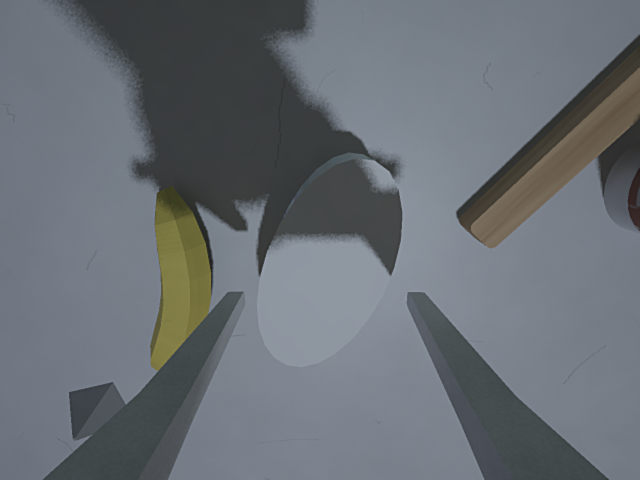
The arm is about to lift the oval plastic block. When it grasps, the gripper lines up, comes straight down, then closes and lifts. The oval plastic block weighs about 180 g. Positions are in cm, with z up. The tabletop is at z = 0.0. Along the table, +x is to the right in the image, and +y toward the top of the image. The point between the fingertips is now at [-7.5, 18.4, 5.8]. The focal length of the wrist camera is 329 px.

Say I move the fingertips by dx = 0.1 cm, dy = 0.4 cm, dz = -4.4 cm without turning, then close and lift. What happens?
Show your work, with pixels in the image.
Open fingertips: [265, 250] and [389, 251]
Their height above the table: 1.3 cm
Way in: clear.
The fingers overlap it by 3.0 cm from their tips.
Width at the pads: 6.0 cm
Once gripped, the pads press on it about 10° from head-on.
Weight: about 180 g
Center of mass: [326, 256], 0.1 cm horizontally from the middle of where it's gripped
The pads can hold that.
Answer: It's held firmly, and lifts cleanly.

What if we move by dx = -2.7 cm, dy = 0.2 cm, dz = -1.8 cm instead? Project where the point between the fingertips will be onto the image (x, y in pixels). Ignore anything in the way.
[267, 275]

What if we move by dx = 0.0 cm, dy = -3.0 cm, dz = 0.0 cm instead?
[325, 358]

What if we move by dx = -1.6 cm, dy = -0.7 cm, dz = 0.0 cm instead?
[287, 311]

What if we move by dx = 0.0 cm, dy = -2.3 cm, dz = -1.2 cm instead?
[325, 329]
